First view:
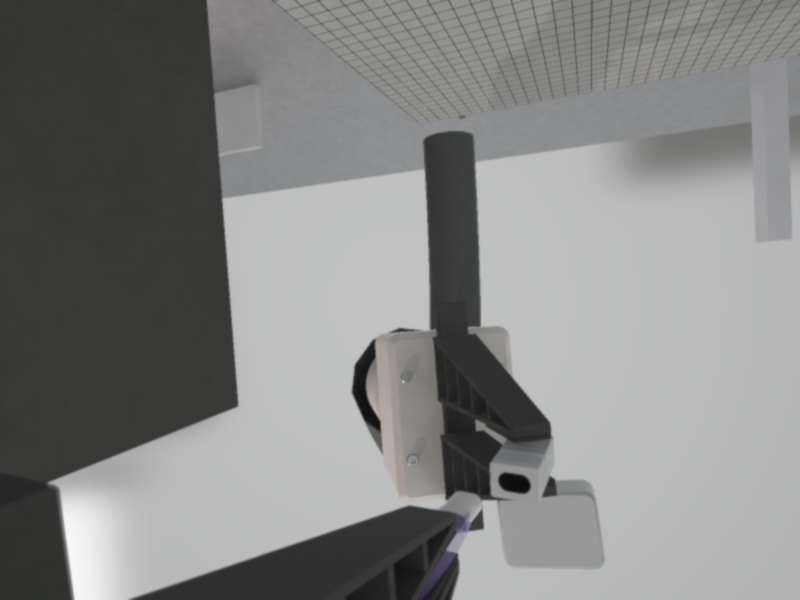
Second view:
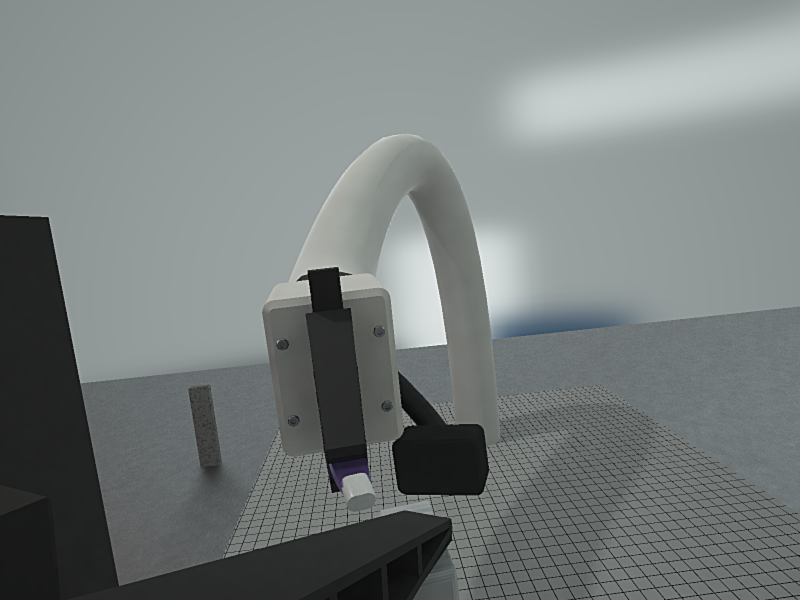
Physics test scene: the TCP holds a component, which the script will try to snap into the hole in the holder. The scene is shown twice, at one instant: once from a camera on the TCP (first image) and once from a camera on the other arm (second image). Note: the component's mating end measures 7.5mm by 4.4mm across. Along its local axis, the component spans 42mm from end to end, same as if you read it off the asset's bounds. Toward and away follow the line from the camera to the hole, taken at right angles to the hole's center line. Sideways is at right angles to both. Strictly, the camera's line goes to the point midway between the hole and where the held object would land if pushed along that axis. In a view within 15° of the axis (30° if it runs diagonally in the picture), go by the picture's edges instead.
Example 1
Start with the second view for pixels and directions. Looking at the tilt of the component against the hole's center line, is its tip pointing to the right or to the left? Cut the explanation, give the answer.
Right
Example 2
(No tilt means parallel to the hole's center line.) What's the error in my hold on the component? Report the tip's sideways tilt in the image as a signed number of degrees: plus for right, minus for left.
6°
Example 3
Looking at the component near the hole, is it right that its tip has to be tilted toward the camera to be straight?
Yes
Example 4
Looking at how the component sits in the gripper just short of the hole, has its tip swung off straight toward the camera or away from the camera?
Its tip has swung 2° away from the camera.
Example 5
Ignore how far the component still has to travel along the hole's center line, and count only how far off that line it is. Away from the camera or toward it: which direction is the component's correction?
Away from the camera.
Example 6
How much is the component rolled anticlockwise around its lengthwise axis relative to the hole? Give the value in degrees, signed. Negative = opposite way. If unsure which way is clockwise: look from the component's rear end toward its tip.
1
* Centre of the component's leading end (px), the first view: x=467, y=500
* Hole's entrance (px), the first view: x=514, y=483
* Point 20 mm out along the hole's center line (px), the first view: x=492, y=525
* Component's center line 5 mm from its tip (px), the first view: x=459, y=511
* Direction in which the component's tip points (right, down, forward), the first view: [0.52, -0.13, 0.84]
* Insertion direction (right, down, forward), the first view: [0.43, -0.11, 0.89]
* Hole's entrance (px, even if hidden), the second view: x=406, y=522
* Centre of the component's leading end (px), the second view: x=361, y=502
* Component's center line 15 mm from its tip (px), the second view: x=351, y=471
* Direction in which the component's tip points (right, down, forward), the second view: [0.26, 0.18, -0.95]
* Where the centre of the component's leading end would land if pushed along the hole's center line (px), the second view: x=364, y=520
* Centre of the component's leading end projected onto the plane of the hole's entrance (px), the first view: x=477, y=487
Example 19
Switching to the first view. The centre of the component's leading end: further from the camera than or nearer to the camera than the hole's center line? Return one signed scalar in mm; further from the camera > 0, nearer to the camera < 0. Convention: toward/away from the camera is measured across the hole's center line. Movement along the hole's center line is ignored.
7
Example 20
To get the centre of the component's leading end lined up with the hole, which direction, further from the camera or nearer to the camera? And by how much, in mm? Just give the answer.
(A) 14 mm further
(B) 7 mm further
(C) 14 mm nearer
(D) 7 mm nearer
D
